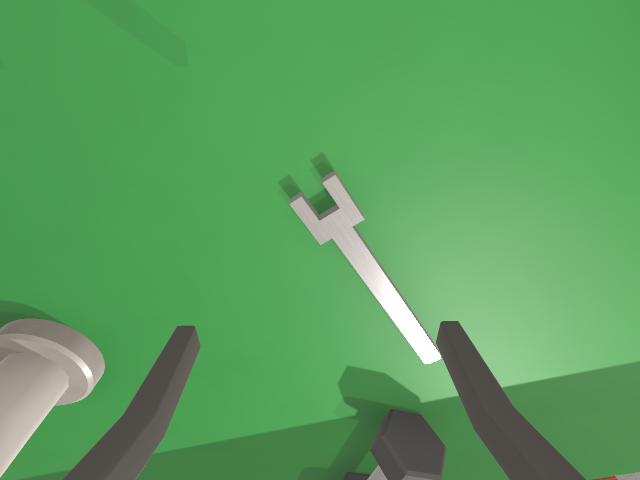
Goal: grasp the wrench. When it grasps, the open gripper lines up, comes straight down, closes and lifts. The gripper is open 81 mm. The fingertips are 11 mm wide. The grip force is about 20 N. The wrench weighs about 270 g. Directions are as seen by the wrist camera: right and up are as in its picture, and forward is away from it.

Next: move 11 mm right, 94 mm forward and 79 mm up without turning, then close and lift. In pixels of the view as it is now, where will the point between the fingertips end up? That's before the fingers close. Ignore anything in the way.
[336, 166]

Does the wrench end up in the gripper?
No.
